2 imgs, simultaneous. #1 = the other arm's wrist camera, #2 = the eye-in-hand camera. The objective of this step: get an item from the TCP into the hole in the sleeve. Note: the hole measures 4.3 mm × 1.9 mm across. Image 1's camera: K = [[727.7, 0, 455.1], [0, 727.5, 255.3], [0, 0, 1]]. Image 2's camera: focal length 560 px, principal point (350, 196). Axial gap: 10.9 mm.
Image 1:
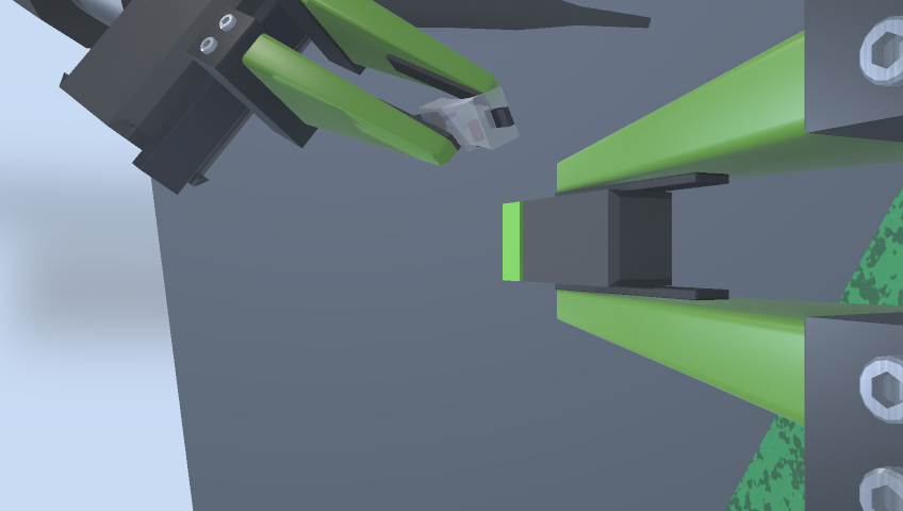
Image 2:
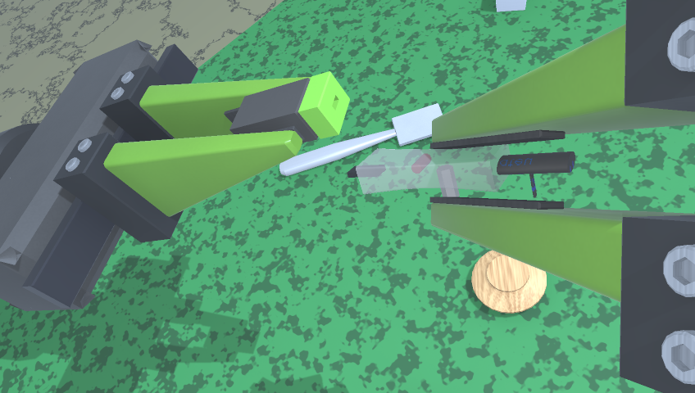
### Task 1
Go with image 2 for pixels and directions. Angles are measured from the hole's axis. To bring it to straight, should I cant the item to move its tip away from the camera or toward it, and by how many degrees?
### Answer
Tip toward the camera, 5°

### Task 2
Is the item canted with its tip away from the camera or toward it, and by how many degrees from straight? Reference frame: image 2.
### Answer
Tip away from the camera, 5°
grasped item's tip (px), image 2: (351, 171)
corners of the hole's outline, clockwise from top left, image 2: (335, 94), (339, 99), (335, 110), (331, 105)

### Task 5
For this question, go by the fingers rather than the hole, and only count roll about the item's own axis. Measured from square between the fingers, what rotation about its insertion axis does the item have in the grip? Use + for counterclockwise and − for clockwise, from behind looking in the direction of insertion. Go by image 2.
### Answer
27°

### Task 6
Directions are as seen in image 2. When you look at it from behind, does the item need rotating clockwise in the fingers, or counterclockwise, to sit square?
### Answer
clockwise
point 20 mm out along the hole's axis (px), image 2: (398, 86)
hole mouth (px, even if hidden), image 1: (529, 242)

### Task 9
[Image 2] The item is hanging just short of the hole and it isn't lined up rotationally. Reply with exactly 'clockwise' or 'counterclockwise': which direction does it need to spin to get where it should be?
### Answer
counterclockwise

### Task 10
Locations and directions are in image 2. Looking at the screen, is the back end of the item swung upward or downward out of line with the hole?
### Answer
downward

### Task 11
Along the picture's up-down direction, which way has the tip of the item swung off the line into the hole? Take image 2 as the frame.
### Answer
Upward
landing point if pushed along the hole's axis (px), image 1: (536, 106)
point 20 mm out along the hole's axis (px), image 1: (481, 243)
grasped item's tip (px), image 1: (508, 116)

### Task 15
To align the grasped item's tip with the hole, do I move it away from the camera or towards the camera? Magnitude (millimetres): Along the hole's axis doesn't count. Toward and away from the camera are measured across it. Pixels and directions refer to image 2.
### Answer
away, 17.6 mm
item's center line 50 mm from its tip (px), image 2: (560, 162)

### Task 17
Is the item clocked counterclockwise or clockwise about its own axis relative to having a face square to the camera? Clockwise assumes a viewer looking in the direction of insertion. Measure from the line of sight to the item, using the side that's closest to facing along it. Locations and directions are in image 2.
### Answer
counterclockwise
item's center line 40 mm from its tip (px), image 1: (436, 124)
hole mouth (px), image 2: (335, 102)
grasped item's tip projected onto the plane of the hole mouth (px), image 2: (315, 178)
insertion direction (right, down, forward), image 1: [0.41, 0.00, -0.91]

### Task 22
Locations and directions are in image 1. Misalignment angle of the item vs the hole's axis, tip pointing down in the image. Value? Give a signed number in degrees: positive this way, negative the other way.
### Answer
7

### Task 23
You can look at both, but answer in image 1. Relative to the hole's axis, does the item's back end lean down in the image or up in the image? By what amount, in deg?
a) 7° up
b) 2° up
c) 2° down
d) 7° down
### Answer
a
